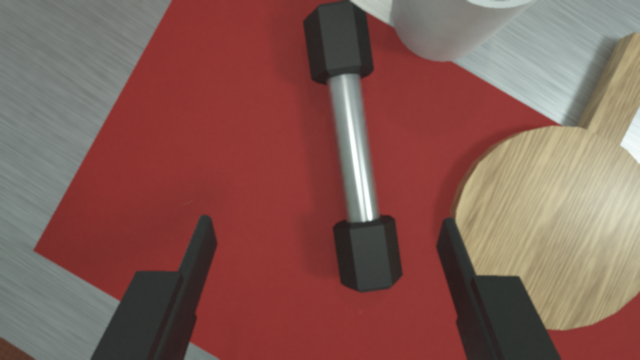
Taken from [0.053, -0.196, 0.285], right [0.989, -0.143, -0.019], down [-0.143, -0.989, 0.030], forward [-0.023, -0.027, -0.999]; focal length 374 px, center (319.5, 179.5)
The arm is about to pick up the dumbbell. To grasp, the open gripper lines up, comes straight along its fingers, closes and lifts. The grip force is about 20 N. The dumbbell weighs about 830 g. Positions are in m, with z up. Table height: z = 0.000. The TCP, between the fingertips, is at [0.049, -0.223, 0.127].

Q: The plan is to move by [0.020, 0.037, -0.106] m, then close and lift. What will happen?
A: It's held firmly, and lifts cleanly.

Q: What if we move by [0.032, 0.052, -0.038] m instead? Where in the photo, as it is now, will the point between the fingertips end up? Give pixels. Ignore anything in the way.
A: [373, 111]

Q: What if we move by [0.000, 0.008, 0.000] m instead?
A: [323, 211]

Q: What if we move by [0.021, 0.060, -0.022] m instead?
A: [351, 94]

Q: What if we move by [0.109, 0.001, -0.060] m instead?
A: [511, 185]
